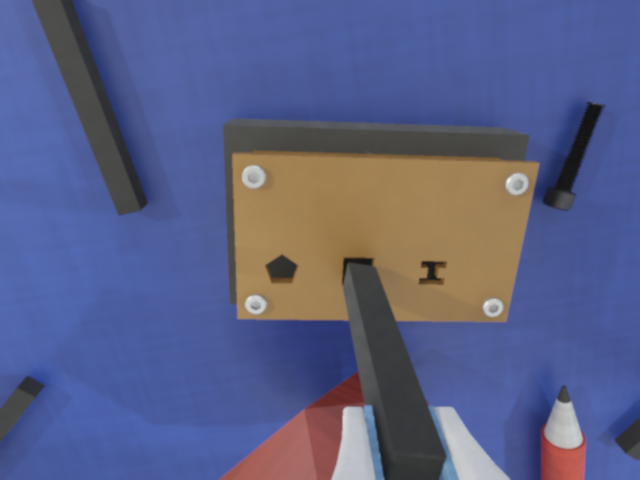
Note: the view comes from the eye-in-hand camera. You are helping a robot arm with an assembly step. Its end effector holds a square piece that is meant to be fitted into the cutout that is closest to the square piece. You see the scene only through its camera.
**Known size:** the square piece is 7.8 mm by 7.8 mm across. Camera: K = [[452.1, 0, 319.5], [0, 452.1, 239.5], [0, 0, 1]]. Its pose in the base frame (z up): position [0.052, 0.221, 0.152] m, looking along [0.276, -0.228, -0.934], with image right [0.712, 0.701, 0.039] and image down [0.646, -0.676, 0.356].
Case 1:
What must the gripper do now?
Turn the square piece 8 deg counterclockwise, as seen from its rear end. Then slide it straight in.

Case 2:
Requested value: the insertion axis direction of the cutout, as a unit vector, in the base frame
[0.00, 0.00, -1.00]

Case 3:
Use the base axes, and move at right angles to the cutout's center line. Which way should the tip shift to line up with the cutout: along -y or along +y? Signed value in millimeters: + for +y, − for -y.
0.3

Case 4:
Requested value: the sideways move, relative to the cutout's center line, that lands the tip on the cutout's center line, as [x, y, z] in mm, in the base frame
[-0.3, 0.3, 0.0]

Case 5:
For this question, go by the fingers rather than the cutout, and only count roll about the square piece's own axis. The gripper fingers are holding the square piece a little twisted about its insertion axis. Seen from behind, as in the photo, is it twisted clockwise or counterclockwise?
Clockwise

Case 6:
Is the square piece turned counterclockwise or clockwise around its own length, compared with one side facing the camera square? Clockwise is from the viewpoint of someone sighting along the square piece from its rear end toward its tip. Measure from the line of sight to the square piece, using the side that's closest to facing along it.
clockwise

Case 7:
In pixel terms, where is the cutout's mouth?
x=357, y=271

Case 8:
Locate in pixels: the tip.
x=358, y=276

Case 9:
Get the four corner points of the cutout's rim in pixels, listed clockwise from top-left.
x=343, y=257, x=374, y=257, x=372, y=285, x=341, y=285

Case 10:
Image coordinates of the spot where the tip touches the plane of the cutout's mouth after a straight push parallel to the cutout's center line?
x=357, y=273

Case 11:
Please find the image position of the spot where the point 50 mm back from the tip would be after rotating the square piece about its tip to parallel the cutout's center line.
x=393, y=399
